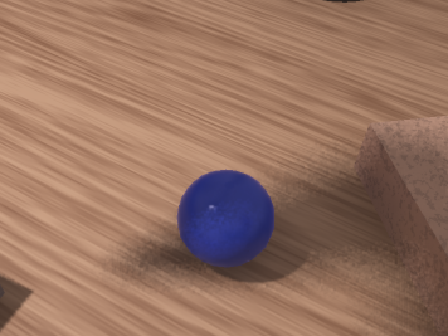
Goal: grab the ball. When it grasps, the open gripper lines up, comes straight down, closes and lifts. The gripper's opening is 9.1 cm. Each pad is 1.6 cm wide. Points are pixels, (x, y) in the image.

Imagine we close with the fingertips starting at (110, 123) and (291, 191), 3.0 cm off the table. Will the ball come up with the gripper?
No
